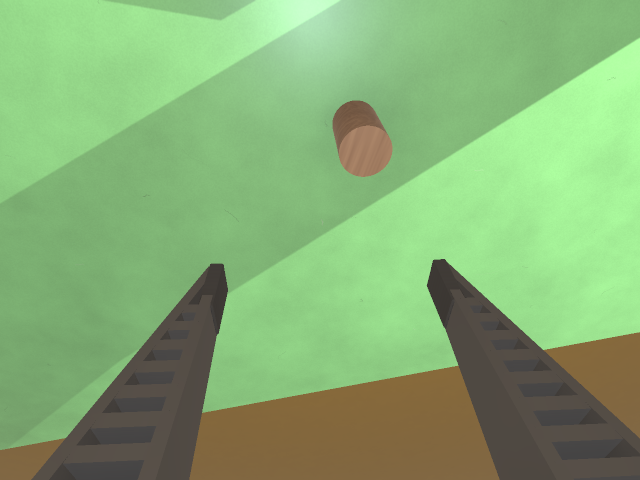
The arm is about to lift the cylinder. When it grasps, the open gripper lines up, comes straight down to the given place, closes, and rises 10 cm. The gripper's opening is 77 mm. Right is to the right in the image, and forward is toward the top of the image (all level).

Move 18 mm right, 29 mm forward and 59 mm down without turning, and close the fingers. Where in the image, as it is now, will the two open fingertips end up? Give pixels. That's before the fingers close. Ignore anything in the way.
[277, 141] and [442, 141]

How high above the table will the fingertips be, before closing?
22 mm

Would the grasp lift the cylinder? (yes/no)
yes

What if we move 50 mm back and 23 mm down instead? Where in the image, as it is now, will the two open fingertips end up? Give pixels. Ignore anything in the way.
[247, 321] and [399, 316]

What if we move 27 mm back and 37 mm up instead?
[220, 411] and [447, 403]
